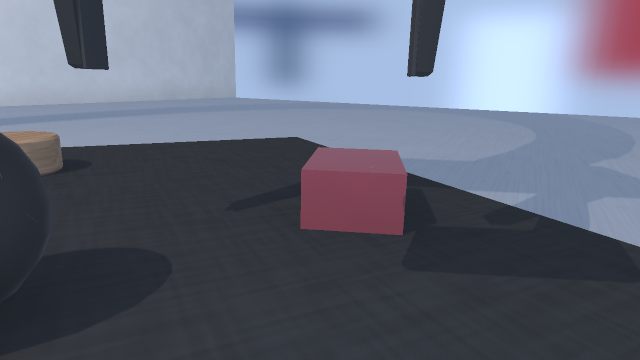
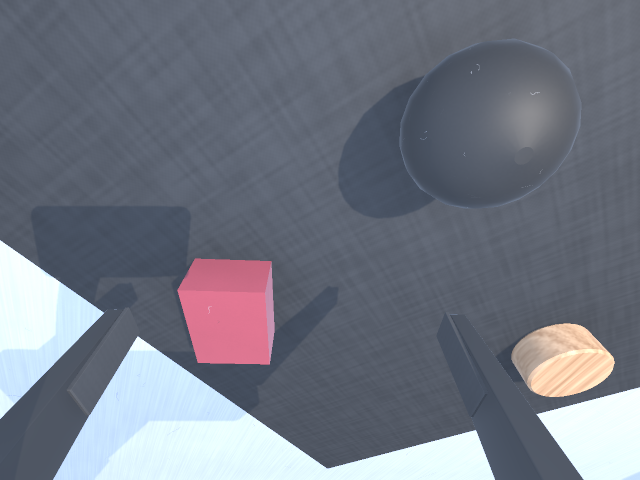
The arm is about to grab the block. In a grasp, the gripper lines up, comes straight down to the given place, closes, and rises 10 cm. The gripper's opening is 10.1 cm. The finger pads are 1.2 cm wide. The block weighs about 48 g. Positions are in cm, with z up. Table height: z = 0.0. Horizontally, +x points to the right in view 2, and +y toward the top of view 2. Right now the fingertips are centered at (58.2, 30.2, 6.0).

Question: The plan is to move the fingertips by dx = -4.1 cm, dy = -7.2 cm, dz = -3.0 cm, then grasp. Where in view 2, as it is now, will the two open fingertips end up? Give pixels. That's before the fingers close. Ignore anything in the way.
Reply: (131, 369) and (318, 371)

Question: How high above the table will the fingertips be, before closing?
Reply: 3.0 cm

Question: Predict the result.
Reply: The fingers miss it, and close on air.

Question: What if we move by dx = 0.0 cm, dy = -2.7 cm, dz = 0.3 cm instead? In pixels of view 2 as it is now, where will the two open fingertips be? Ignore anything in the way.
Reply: (155, 376) and (427, 378)

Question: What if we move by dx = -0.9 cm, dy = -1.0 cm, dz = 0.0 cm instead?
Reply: (119, 340) and (409, 343)

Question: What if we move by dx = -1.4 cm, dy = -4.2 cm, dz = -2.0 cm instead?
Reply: (156, 348) and (375, 350)
